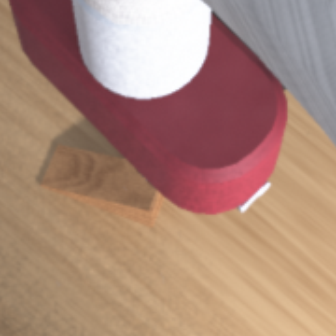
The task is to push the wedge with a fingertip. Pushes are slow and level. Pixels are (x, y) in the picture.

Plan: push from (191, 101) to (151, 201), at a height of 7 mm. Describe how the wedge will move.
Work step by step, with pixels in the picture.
In the picture, it goes mostly down.
The center of mass is at (119, 186).
The push's line passes right of the center of mass.
Pushing down, right of the center of mass, turns it clockwise.
Answer: It slides, and turns clockwise by about 30° (seen from above).
